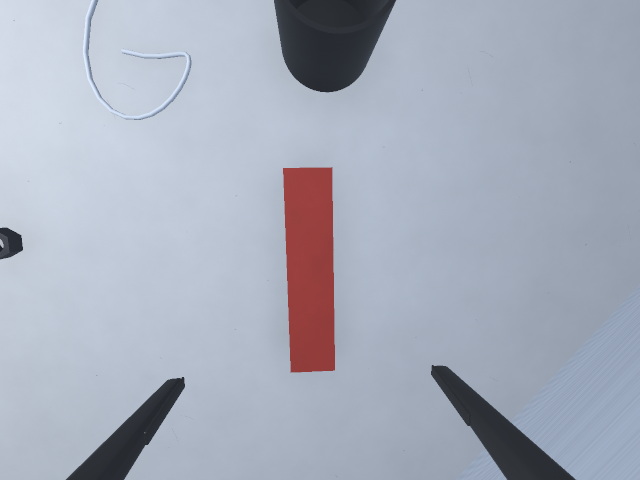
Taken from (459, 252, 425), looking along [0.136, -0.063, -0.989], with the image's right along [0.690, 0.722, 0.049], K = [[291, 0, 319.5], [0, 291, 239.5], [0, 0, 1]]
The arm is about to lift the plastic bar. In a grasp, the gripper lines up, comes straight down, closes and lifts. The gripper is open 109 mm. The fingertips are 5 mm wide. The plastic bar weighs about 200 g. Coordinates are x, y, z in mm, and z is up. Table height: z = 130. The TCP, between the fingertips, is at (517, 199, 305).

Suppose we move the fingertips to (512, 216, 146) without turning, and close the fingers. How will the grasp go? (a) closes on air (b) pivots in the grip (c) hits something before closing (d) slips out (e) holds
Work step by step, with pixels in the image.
Open fingertips: (260, 264) and (372, 261)
Their height above the table: 16 mm
Way in: clear.
The fingers overlap it by 9 mm from their tips.
Width at the pads: 44 mm
Once gripped, the pads press on it head-on.
Weight: about 200 g
Center of mass: (310, 271), 9 mm horizontally from the middle of where it's gripped
The pads can hold that.
Answer: e

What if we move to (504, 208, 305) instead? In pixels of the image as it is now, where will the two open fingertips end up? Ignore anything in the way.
(176, 349) and (427, 338)

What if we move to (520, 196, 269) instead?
(211, 349) and (403, 340)

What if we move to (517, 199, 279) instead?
(205, 350) and (410, 341)

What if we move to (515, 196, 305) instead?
(176, 384) and (423, 372)
